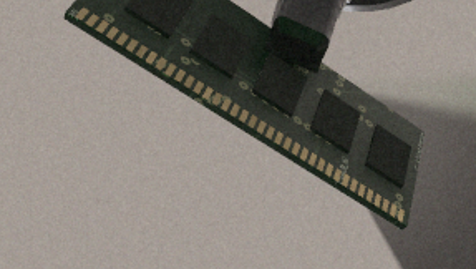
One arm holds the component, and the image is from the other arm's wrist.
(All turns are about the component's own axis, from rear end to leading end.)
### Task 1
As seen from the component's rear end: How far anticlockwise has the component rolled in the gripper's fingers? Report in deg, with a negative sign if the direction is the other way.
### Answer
+9
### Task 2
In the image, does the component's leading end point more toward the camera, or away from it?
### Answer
Toward
